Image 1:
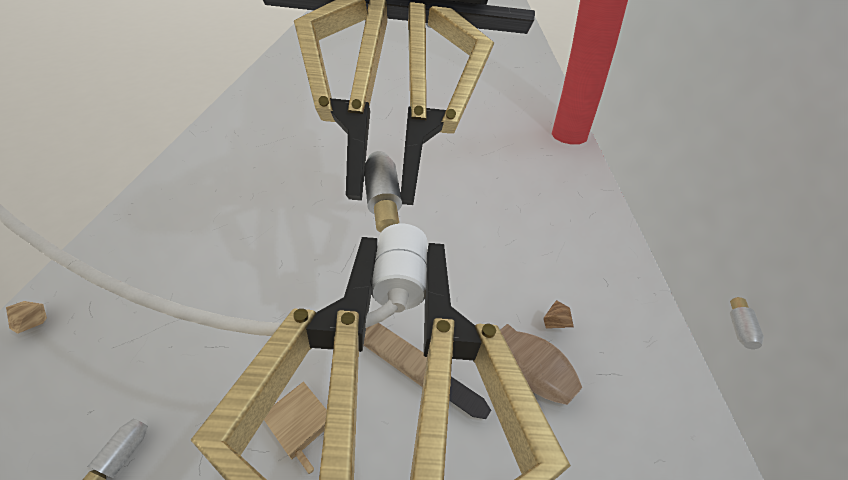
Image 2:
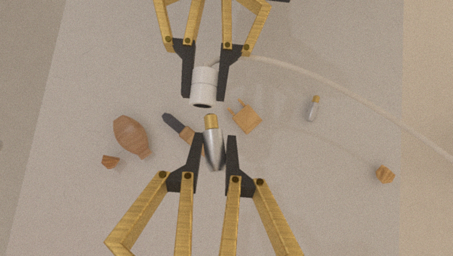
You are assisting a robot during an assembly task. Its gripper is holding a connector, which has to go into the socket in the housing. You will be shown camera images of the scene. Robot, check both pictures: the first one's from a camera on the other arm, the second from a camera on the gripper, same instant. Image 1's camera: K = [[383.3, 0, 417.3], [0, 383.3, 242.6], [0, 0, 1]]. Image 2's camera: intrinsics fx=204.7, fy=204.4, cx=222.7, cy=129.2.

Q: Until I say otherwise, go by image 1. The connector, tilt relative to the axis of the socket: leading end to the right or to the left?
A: right
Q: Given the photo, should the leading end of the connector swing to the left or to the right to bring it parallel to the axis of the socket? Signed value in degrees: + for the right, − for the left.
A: -12.3
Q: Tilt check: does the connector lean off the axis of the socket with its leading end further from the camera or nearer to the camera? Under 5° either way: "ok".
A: further
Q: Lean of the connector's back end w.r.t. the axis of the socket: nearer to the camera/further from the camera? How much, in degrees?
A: nearer, 10.5°
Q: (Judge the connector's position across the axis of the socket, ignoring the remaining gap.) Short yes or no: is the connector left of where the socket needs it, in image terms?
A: Yes
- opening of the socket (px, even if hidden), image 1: [403, 241]
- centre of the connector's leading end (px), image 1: [388, 229]
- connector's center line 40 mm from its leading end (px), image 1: [379, 165]
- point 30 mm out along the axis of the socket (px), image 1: [406, 198]
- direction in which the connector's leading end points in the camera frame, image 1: [0.16, 0.82, -0.55]
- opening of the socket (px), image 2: [202, 106]
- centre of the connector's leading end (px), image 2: [210, 114]
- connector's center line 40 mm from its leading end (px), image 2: [216, 165]
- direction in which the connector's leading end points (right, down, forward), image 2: [-0.13, -0.95, 0.28]
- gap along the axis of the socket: 6.6 mm
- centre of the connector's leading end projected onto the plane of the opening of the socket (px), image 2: [211, 106]
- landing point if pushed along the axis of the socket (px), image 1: [387, 239]
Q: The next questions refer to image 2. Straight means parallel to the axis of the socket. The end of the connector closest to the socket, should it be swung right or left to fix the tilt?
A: It should be swung right.
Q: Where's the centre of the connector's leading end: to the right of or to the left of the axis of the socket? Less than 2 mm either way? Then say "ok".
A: right
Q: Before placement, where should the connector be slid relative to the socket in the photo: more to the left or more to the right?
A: It should be slid more to the left.
